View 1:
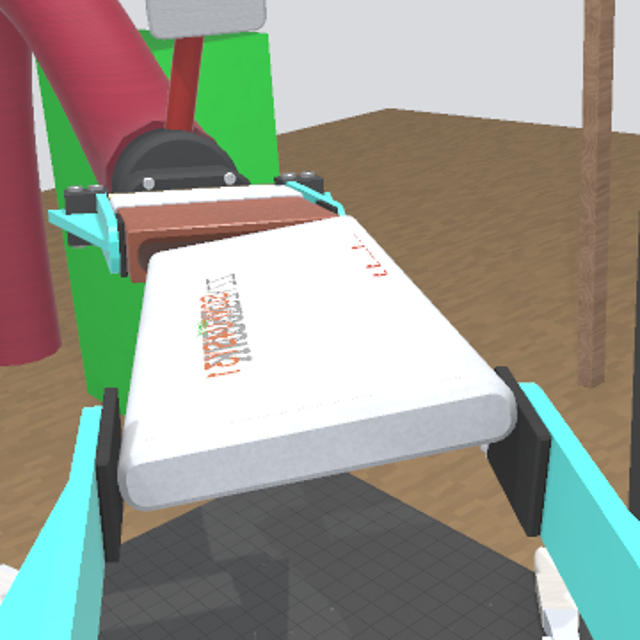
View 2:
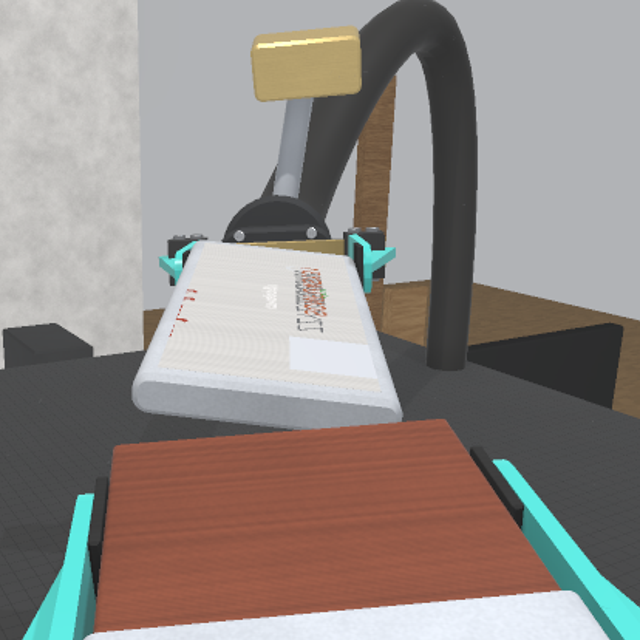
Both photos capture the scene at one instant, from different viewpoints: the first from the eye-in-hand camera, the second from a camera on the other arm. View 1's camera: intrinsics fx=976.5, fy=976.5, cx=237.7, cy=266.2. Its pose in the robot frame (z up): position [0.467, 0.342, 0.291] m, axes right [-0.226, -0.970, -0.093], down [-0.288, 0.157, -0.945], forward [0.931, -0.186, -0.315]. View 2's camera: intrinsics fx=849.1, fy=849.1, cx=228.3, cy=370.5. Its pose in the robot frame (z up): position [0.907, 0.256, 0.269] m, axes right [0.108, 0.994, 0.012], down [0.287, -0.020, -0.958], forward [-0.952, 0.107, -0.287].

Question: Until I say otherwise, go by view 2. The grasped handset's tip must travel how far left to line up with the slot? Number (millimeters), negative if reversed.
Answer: -0.3
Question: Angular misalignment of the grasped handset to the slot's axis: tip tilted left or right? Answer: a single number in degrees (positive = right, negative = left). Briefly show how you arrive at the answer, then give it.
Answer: Tip at (266, 408)
50 mm back along its center line: (269, 336)
If it were straight, that would be at (246, 330)
The difference has a component of 21.1 px right
At about 3.59 px/mm, that's 21.1 / 3.59 = 5.9 mm
Its rear end leans asin(5.9 / 50) = 7° that way, so its tip points left
Final answer: -7
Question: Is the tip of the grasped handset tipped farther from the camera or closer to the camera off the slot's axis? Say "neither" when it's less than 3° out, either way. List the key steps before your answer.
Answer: Tip at (266, 408)
50 mm back along its center line: (269, 336)
If it were straight, that would be at (246, 330)
The difference has a component of 11.3 px farther from the camera
At about 3.33 px/mm, that's 11.3 / 3.33 = 3.4 mm
Its rear end leans asin(3.4 / 50) = 4° that way, so its tip points closer to the camera
Final answer: closer
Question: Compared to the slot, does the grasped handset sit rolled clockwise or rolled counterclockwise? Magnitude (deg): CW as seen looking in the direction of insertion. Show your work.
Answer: Across its tip, its midline runs from (137, 394) to (395, 423)
Matched to the slot, that would run from (138, 411) to (397, 405)
So it's rolled about 9° counterclockwise
Final answer: counterclockwise, 9°
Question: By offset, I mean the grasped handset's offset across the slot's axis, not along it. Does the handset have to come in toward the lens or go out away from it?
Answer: out
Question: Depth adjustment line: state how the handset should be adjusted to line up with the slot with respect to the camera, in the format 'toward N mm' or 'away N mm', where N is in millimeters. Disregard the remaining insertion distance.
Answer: away 3.4 mm
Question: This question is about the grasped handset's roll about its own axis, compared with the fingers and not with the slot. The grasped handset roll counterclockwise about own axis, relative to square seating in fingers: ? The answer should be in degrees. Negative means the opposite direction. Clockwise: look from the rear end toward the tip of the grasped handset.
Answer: 9
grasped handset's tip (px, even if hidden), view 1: (254, 249)
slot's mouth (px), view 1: (239, 249)
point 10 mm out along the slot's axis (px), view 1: (245, 255)
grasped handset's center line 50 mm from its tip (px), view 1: (269, 295)
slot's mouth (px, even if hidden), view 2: (282, 466)
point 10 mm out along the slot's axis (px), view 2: (276, 442)
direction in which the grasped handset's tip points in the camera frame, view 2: [-0.06, 0.36, -0.93]
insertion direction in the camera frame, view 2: [0.07, 0.40, -0.92]
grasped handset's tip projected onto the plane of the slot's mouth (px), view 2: (277, 452)
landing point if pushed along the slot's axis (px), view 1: (241, 238)
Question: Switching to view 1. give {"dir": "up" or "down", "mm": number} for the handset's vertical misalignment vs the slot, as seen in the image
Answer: {"dir": "up", "mm": 3.3}
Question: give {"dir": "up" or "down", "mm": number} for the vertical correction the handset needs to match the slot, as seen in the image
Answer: {"dir": "down", "mm": 3.3}
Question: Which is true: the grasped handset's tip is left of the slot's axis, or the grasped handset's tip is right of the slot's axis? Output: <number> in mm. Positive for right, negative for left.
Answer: 0.8
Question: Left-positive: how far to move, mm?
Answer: 0.8 mm
